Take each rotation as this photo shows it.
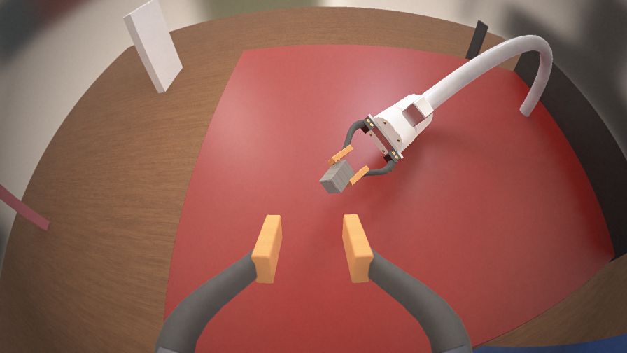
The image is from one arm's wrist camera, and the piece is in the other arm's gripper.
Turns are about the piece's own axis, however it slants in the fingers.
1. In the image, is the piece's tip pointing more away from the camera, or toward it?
toward
